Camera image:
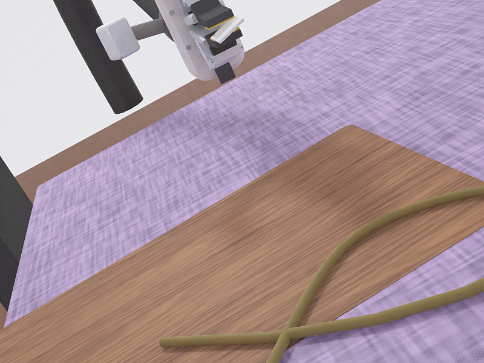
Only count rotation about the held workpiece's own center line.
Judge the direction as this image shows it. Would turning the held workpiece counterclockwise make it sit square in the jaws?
No

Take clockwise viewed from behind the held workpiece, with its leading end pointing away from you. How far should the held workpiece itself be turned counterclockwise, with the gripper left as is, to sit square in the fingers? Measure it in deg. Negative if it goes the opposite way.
18

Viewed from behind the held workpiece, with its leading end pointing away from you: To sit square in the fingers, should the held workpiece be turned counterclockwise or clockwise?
Counterclockwise
